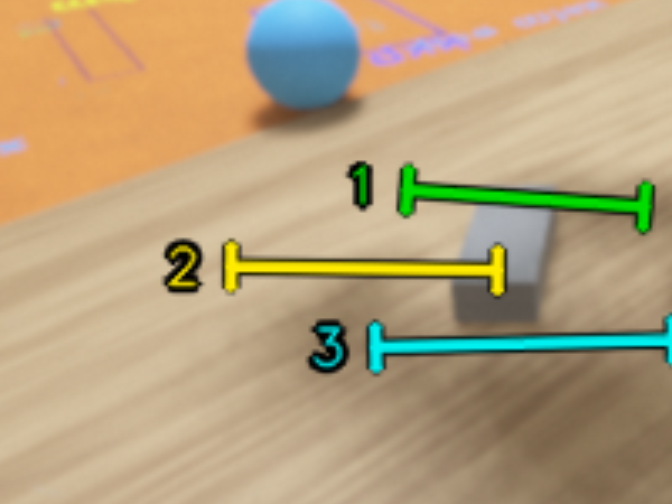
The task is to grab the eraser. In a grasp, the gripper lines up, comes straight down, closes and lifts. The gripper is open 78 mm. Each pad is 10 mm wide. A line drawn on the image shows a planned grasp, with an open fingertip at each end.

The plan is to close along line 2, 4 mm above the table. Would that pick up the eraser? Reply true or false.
false
